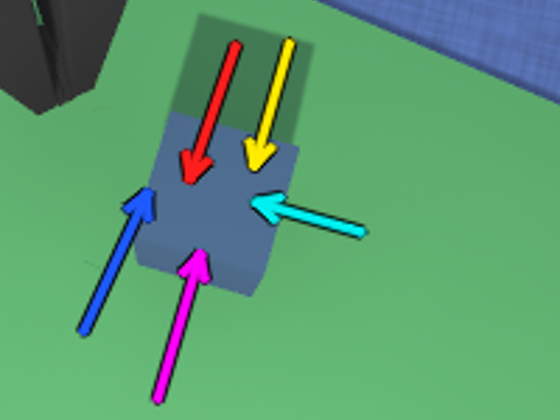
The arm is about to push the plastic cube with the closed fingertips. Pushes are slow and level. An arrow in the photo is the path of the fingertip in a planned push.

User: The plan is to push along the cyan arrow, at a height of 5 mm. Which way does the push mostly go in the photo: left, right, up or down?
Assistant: left

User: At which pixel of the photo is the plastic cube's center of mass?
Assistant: (213, 209)

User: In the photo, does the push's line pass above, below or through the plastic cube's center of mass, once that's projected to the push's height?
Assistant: Above it

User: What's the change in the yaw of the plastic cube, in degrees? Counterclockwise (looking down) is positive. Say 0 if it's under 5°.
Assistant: 25
